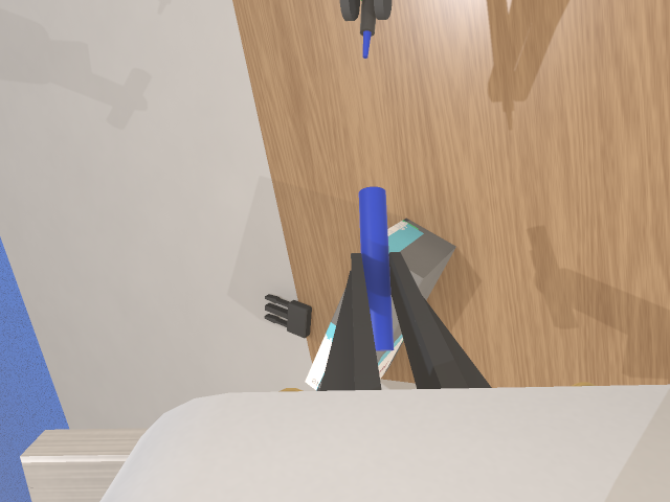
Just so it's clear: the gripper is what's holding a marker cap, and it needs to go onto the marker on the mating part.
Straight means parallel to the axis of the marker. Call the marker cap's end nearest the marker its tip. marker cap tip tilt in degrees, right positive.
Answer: -6.1

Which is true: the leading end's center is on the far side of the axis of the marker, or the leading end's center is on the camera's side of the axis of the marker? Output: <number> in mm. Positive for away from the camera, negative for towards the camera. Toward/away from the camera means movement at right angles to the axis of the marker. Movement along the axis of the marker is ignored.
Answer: -3

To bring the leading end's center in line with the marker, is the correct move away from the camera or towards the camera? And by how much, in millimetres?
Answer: 3 mm away

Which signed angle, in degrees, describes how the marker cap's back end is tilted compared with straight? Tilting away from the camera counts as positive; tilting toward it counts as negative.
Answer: -11.0°

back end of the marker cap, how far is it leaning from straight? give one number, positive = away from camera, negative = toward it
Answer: -11.0°
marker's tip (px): (365, 57)
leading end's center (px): (372, 191)
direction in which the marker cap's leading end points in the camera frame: [-0.02, -0.97, 0.25]
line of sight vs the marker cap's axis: 68.0 degrees
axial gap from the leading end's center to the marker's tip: 51 mm
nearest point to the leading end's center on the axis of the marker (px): (354, 192)
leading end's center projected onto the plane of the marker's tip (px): (382, 53)
